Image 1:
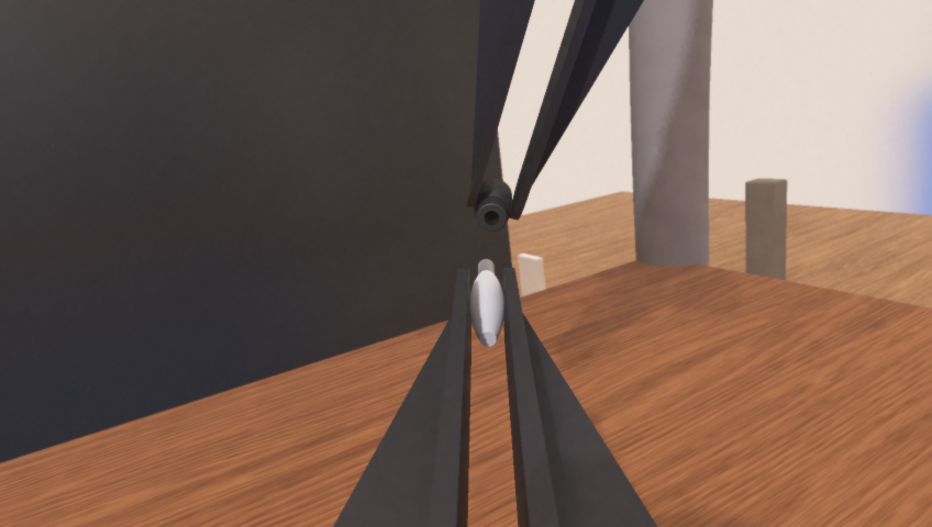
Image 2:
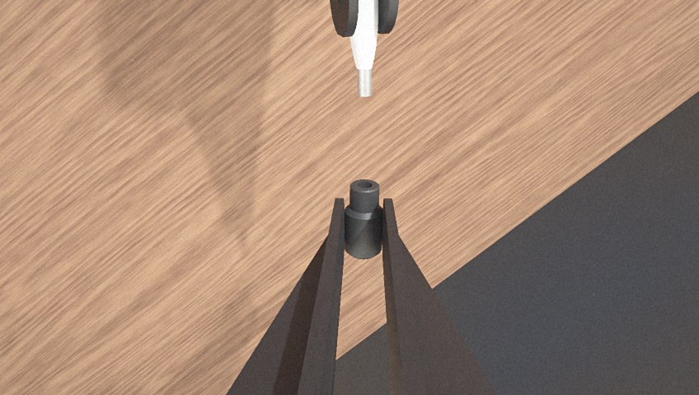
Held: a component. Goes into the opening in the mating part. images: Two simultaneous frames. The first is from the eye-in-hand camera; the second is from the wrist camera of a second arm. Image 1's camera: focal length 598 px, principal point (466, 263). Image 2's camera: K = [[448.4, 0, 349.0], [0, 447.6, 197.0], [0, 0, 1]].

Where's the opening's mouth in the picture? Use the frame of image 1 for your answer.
(491, 218)

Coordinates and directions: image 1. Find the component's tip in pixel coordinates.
(486, 266)

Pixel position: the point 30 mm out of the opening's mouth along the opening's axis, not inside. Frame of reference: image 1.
(487, 256)

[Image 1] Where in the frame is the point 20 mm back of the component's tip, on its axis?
(486, 299)

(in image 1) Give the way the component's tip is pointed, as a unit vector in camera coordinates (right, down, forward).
[0.02, -0.39, 0.92]

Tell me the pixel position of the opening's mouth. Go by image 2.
(364, 184)

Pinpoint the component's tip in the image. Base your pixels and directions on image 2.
(364, 94)

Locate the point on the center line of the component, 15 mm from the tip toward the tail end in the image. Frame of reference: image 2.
(363, 40)

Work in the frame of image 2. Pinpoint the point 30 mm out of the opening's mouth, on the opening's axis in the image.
(367, 85)

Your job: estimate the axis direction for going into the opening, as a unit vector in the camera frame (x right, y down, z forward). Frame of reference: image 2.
[-0.01, 0.90, 0.45]

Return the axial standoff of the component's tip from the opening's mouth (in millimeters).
26.4 mm

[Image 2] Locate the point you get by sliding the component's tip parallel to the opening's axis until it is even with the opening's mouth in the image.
(362, 179)

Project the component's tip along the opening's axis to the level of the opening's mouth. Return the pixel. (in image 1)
(489, 231)

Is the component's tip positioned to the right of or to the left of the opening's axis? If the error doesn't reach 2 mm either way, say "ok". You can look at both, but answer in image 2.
ok

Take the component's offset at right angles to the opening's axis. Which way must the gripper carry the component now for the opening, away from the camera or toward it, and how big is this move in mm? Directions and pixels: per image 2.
Toward the camera, 4.2 mm.

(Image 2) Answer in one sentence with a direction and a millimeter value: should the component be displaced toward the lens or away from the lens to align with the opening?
It should be displaced 4.2 mm toward the lens.

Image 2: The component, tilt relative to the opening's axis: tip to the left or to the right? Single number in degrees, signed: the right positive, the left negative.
+3

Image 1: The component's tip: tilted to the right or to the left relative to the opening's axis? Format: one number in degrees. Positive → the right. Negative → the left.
-3

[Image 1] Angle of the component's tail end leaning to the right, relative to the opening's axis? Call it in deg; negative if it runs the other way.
+3
